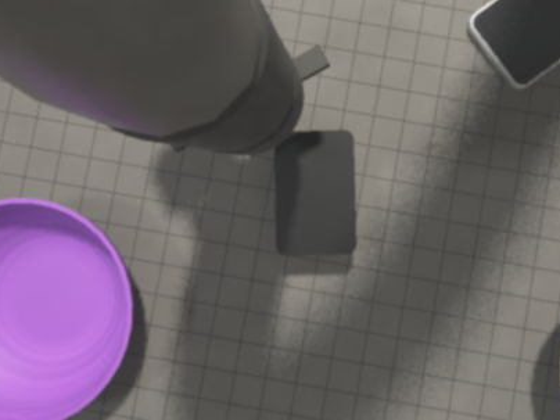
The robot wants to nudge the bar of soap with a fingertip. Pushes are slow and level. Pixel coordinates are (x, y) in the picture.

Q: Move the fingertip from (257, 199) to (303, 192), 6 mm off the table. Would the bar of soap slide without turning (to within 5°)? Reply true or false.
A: true
